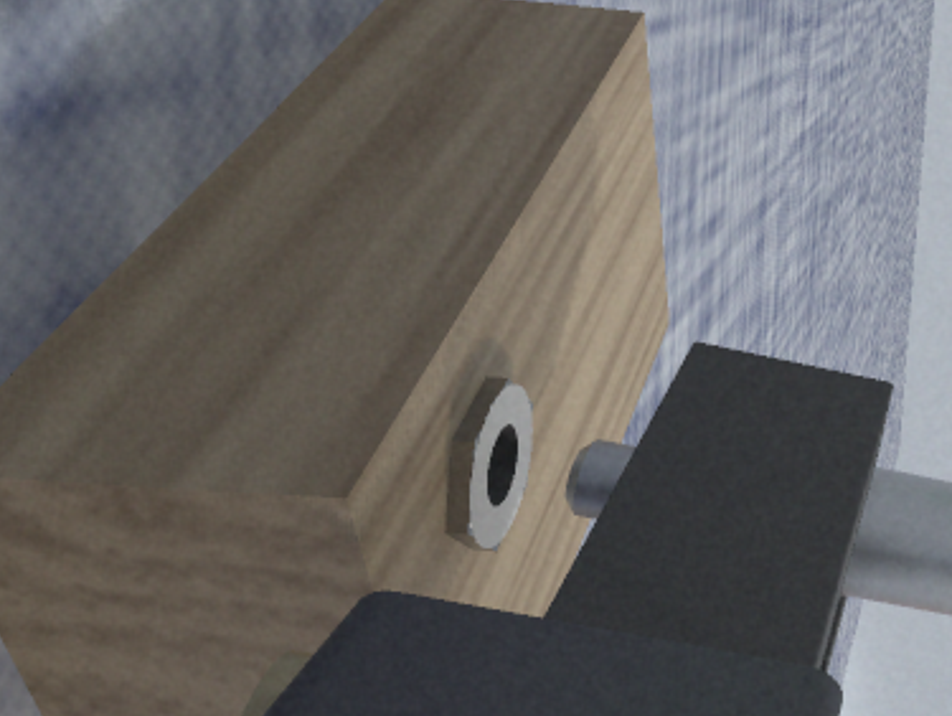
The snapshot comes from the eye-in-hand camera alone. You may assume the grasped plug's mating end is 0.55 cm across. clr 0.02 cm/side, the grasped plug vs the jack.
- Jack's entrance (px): (502,465)
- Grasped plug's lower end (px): (575,474)
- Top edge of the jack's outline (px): (509,424)
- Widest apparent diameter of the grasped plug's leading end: 56 px
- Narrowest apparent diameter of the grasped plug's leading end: 12 px
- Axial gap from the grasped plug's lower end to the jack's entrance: 5.4 mm
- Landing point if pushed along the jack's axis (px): (497,469)
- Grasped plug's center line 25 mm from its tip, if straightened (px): (924,496)
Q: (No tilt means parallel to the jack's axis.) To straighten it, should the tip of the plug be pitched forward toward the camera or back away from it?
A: The tip should be pitched back away from the camera.
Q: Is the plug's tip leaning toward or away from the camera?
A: It's leaning toward the camera.
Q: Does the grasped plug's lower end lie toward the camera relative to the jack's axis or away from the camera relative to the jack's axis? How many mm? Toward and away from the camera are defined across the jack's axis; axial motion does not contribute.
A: Toward, 0.8 mm
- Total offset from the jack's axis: 0.8 mm
